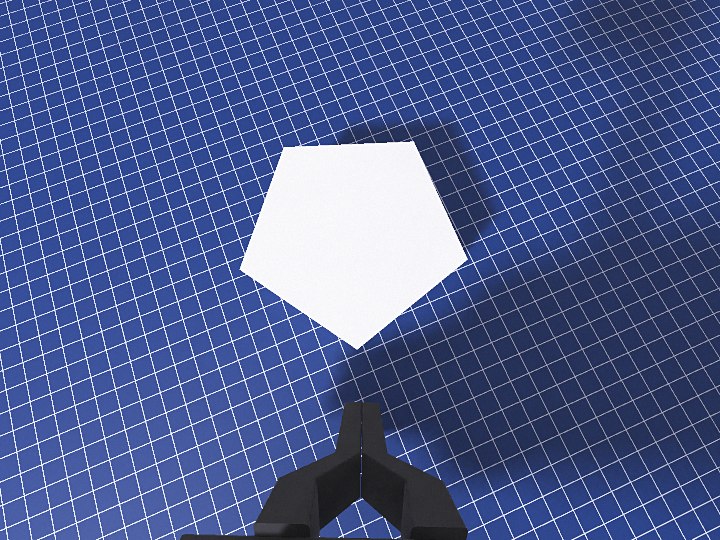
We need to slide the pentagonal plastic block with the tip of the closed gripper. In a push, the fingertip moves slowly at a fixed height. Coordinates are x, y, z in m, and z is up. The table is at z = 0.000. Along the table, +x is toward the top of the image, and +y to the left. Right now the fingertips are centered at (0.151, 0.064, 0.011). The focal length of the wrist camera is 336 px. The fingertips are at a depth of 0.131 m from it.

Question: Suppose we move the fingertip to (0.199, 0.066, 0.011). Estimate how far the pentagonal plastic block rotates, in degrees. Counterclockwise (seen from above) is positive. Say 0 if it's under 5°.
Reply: 0

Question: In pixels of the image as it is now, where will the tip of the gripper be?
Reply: (355, 301)

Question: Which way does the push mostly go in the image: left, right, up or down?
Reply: up

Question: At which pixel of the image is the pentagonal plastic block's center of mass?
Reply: (353, 242)

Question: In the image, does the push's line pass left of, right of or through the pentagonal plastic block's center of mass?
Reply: Through it

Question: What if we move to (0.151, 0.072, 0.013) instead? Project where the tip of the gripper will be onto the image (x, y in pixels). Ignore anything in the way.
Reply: (339, 425)

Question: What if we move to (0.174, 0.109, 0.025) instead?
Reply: (236, 364)

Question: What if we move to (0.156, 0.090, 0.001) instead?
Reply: (299, 406)

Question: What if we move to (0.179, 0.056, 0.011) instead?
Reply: (380, 349)
